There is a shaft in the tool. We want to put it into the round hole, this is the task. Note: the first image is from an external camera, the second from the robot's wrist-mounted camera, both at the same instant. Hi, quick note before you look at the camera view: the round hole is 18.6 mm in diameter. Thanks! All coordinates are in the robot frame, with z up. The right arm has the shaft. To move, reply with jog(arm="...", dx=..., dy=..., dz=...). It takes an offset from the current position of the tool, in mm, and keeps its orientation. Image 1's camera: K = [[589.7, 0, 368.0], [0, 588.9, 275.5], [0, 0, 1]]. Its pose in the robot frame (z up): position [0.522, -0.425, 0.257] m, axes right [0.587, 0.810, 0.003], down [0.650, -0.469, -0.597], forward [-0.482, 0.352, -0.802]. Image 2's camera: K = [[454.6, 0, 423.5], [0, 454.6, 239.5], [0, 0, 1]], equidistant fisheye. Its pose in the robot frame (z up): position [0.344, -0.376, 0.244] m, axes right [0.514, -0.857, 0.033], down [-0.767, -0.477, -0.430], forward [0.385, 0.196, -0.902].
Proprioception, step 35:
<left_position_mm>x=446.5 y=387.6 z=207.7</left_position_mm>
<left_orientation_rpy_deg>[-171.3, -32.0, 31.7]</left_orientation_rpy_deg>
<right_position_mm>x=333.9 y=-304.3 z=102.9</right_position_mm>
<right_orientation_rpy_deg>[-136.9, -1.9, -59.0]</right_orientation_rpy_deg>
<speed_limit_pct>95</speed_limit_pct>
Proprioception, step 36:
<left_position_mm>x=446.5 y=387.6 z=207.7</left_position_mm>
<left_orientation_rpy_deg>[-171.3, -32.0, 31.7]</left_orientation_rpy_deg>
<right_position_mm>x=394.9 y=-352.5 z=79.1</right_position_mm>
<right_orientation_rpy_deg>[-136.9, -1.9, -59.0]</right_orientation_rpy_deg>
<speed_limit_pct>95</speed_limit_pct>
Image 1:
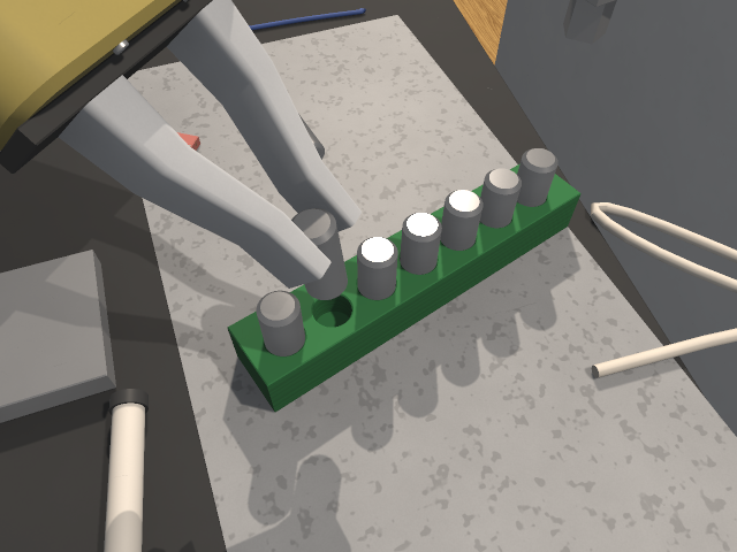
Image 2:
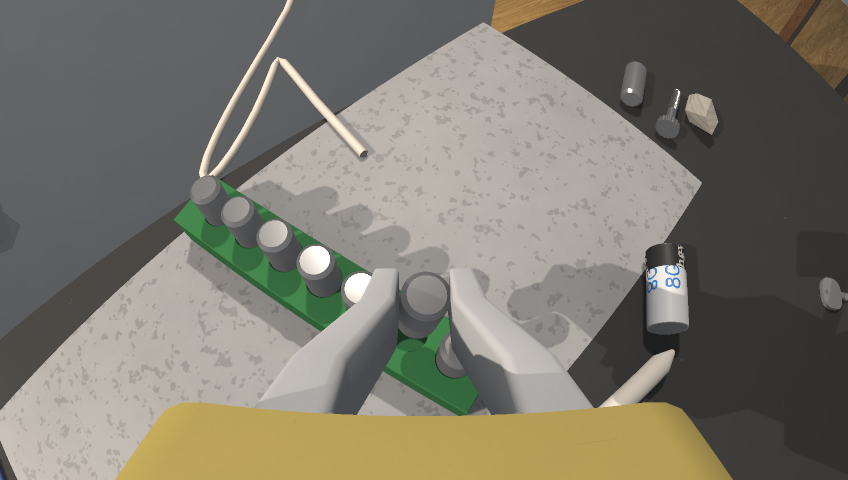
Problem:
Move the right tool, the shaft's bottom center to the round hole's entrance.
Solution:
jog(arm="right", dx=-1.7, dy=2.5, dz=-23.8)

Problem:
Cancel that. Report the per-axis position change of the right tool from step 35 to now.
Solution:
x=61.0 y=-48.2 z=-23.8

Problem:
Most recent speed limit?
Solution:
95%
